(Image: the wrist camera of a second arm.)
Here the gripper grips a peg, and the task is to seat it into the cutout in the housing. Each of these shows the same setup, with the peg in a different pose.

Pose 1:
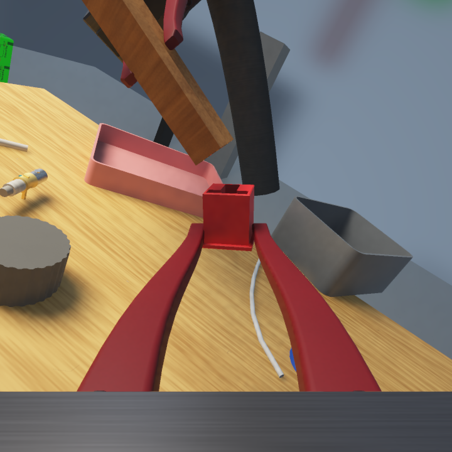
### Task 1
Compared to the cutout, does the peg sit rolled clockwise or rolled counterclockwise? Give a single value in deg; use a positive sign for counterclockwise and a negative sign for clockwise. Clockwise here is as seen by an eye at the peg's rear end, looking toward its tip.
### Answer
-27

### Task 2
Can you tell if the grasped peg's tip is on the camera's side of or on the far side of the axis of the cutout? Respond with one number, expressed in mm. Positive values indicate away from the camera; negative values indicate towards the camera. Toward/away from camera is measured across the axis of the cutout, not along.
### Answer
3.1

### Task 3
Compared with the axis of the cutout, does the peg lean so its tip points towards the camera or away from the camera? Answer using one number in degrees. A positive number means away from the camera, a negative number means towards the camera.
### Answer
-7

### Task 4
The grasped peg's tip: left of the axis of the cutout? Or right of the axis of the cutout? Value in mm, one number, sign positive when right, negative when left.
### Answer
-4.9
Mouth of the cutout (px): [229, 188]
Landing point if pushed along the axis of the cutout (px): [219, 187]

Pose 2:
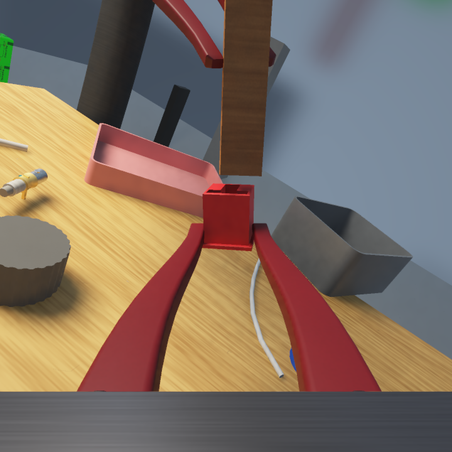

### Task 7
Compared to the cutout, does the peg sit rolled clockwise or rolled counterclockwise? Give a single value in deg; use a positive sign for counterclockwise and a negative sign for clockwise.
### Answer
16

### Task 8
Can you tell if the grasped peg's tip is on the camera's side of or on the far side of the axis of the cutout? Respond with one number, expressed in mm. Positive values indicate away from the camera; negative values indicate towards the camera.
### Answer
-1.2

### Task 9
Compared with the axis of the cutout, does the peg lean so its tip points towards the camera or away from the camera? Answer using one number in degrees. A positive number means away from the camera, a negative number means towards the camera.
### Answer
-7

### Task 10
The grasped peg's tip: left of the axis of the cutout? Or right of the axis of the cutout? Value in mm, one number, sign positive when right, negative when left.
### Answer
3.7
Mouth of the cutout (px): [229, 188]
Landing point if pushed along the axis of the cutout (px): [238, 189]

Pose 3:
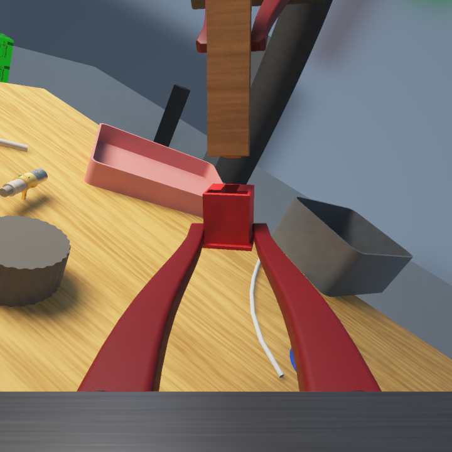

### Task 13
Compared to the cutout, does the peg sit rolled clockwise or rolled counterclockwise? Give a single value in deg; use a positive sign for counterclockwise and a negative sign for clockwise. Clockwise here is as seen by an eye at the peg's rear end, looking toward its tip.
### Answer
0

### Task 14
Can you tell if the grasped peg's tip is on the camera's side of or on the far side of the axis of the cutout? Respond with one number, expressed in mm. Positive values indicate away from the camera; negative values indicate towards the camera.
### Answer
3.3

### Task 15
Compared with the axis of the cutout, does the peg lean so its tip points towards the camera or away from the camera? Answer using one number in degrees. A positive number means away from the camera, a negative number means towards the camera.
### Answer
-11

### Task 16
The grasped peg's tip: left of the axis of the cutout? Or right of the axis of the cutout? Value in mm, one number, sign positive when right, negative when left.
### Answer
0.5
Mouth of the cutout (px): [229, 188]
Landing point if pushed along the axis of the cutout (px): [230, 187]

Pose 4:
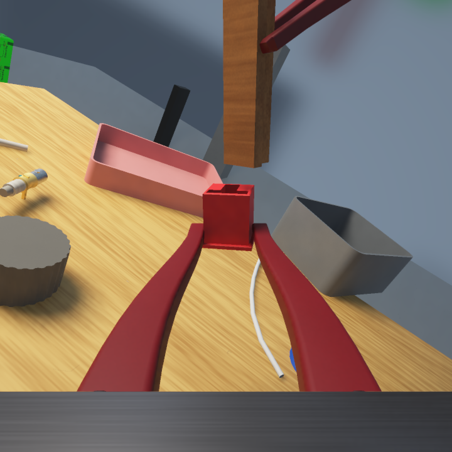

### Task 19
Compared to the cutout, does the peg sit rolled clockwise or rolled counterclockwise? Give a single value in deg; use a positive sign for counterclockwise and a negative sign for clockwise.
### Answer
-34

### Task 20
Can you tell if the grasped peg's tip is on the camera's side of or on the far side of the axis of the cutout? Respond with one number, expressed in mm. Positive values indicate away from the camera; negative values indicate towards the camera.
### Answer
4.1

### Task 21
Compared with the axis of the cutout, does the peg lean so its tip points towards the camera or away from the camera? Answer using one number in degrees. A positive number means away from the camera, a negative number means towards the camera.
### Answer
0

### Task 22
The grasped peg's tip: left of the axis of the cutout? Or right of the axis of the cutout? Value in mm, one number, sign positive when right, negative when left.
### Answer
9.5
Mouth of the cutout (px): [229, 188]
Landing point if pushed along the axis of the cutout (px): [250, 186]

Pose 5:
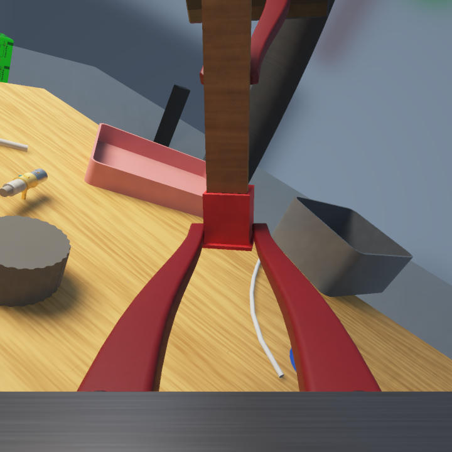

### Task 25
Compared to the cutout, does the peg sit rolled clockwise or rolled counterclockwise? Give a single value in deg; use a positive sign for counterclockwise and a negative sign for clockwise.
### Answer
0

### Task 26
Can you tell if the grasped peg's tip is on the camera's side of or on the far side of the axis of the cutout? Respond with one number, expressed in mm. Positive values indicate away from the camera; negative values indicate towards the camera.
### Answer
0.0

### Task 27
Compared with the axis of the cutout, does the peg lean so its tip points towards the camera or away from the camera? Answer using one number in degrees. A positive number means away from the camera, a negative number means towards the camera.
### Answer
0

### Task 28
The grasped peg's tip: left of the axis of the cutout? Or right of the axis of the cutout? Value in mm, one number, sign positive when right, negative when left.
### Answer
0.0
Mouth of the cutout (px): [229, 188]
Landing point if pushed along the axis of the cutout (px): [229, 188]

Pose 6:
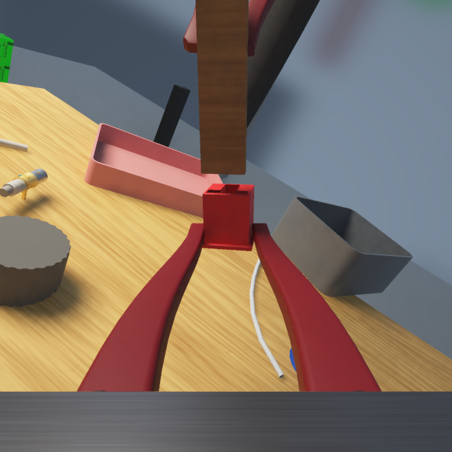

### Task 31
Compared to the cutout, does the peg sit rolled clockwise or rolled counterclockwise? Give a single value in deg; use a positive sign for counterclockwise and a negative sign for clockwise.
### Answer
0

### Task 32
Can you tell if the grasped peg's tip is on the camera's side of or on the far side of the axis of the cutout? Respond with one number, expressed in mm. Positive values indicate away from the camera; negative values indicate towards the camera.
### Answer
-7.3

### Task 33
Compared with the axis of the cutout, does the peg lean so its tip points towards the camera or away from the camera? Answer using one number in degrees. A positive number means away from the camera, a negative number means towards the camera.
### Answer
0

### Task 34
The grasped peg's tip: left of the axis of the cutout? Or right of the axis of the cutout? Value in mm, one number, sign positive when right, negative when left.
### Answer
-1.5
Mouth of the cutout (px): [229, 188]
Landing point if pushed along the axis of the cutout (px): [226, 192]

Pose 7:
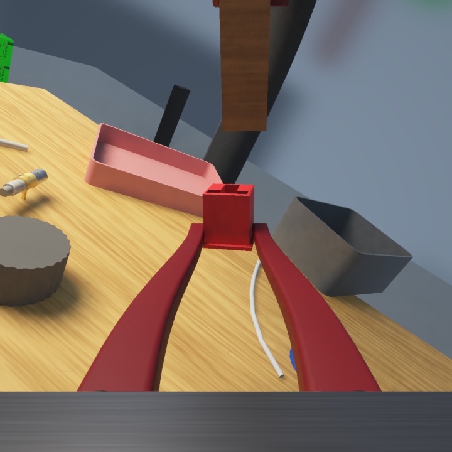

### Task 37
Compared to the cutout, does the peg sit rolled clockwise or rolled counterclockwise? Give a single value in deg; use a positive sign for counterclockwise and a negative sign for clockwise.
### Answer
6

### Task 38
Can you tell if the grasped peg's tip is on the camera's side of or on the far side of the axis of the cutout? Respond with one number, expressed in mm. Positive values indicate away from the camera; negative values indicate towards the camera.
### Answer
-0.5

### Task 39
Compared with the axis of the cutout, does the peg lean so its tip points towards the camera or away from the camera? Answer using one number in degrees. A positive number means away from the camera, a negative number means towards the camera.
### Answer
6

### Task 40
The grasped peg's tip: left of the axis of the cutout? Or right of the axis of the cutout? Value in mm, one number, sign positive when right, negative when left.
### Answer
6.4
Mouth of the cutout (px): [229, 188]
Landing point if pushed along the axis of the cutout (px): [244, 188]

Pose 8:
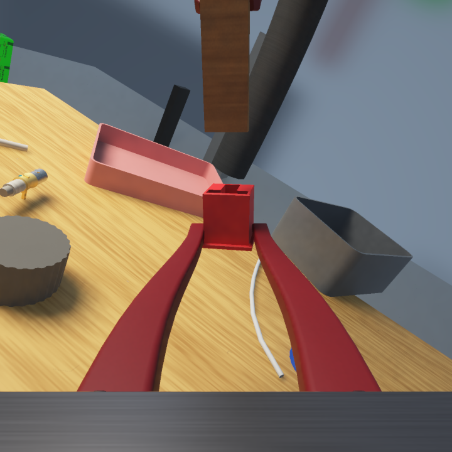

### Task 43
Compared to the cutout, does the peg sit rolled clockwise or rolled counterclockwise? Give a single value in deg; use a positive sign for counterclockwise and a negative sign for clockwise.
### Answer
0

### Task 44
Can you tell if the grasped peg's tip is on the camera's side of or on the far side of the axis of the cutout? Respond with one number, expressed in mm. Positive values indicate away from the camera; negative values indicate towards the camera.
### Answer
0.1

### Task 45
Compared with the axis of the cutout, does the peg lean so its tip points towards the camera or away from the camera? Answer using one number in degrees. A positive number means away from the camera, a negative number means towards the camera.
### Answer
0

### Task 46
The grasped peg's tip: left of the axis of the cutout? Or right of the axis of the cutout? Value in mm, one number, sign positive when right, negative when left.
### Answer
-0.2
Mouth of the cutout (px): [229, 188]
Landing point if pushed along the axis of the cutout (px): [229, 188]
